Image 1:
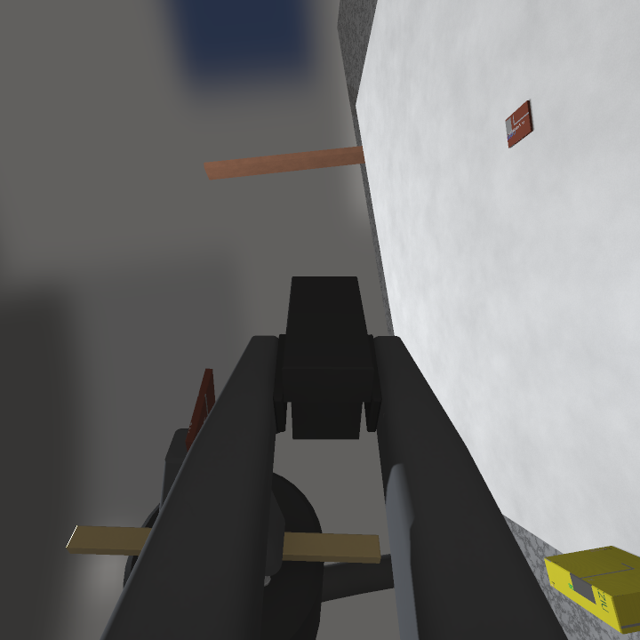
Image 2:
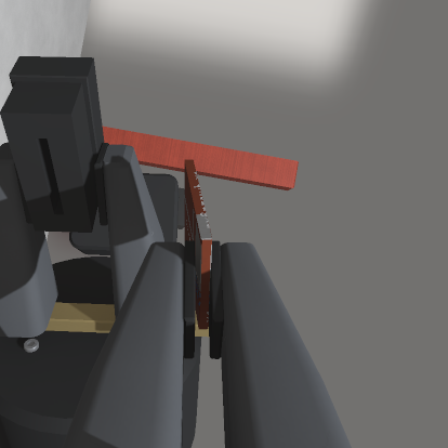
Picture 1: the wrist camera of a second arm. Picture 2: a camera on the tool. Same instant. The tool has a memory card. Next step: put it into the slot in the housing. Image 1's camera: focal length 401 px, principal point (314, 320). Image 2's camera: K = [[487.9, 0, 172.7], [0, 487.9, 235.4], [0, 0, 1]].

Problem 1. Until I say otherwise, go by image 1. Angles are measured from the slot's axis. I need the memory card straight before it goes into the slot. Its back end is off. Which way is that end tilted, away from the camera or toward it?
Away from the camera.
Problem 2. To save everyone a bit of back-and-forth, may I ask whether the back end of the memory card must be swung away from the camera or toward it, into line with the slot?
Toward
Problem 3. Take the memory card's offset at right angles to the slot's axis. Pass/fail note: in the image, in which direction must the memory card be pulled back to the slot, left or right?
Right
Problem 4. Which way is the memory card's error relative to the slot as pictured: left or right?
Left
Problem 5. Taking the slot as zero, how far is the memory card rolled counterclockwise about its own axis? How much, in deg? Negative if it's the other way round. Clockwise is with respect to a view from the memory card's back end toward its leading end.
1
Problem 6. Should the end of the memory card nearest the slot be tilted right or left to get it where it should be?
left
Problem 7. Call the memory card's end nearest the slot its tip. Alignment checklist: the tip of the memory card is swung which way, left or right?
right
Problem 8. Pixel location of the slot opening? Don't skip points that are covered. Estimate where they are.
(324, 385)
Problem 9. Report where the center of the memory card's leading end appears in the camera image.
(199, 401)
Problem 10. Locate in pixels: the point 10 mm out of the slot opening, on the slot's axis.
(323, 410)
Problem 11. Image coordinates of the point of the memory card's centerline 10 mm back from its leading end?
(202, 421)
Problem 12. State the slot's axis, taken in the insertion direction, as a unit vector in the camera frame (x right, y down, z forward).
[0.00, -0.83, -0.55]
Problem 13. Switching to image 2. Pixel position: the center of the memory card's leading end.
(188, 202)
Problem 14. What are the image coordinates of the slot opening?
(50, 179)
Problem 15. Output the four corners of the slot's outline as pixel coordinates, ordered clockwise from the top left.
(35, 138), (47, 138), (64, 214), (54, 214)
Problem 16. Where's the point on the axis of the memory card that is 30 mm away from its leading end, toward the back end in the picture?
(203, 281)
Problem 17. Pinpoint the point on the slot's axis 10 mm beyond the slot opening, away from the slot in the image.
(41, 206)
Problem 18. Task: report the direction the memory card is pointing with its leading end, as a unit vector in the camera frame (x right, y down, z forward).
[-0.08, -0.58, 0.81]
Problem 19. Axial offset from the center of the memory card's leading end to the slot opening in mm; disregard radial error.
2.8 mm
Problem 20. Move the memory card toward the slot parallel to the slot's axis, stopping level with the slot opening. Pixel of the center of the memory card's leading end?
(188, 195)
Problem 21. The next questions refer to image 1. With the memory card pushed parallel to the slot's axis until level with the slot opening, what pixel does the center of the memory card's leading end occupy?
(198, 394)
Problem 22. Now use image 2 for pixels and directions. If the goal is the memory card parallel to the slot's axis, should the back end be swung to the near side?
no
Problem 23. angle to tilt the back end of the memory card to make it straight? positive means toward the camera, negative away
-12°
